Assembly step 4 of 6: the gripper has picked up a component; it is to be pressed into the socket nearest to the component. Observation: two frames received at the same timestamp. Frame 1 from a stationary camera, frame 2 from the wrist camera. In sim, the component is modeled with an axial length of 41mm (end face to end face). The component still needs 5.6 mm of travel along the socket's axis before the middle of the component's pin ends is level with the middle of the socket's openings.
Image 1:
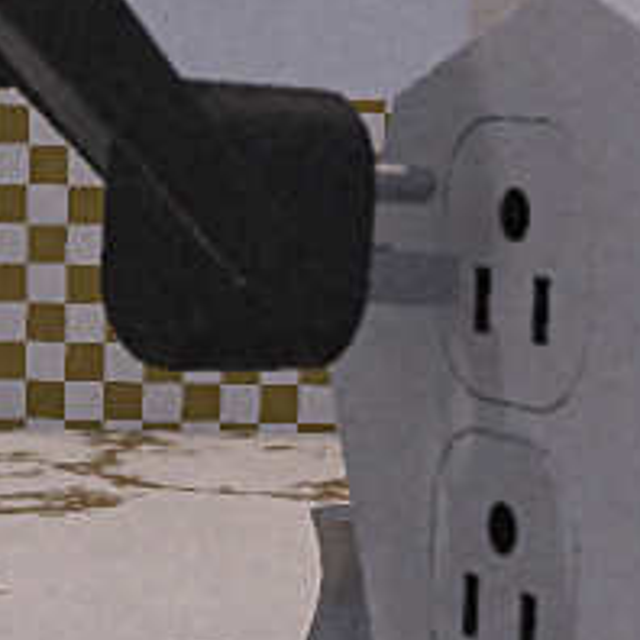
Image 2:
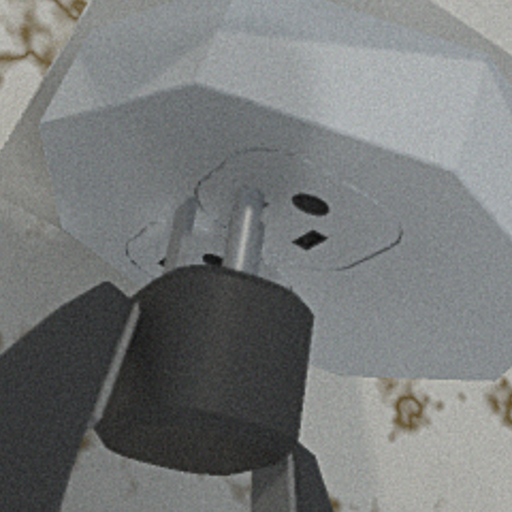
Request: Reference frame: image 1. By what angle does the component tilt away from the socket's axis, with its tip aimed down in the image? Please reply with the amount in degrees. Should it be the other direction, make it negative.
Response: 2
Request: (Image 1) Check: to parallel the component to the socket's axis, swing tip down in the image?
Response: No
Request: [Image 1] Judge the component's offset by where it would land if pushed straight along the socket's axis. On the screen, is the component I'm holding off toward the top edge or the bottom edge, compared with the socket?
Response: top
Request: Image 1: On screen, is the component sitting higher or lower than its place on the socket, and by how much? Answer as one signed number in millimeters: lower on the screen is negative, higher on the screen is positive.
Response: +4 mm
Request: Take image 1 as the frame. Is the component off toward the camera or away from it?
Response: away
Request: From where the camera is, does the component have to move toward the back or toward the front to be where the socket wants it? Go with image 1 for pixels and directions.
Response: front
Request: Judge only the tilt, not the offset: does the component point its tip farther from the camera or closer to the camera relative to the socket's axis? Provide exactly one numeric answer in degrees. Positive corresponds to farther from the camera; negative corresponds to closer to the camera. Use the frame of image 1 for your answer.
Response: 10
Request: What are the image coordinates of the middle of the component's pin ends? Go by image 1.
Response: x=423, y=232
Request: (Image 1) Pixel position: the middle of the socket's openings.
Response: x=512, y=263
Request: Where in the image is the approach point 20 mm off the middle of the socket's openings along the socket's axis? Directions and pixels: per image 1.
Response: x=370, y=266
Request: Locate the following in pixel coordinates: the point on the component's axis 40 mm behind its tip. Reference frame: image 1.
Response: x=164, y=224
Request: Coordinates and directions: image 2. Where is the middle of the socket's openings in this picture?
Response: x=294, y=215
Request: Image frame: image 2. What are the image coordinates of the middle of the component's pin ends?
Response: x=234, y=204
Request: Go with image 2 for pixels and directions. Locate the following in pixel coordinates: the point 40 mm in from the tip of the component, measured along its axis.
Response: x=190, y=445
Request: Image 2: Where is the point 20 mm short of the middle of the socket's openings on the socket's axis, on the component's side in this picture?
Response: x=257, y=316
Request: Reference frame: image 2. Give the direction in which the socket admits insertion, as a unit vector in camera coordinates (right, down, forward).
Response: [0.32, -0.82, 0.48]
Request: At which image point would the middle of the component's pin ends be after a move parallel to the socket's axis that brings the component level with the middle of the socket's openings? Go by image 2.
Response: x=245, y=177
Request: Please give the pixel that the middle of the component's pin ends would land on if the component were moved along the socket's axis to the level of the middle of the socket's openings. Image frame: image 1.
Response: x=461, y=232
